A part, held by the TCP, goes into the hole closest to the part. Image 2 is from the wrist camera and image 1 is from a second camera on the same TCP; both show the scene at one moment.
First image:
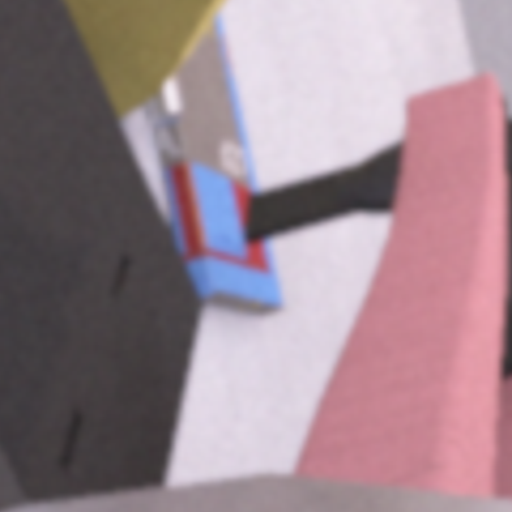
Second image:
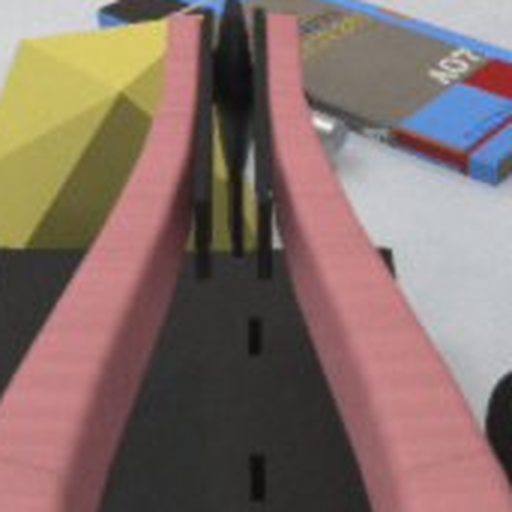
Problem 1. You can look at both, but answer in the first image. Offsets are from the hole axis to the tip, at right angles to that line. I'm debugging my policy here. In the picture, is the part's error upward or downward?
Upward
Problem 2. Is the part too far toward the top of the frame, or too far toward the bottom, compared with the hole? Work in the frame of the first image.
Too far toward the top
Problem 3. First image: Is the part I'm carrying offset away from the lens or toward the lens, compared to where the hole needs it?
It's offset toward the lens.
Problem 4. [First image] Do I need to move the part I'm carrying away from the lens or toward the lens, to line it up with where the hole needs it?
I need to move it away from the lens.
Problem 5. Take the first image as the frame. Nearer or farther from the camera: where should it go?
farther
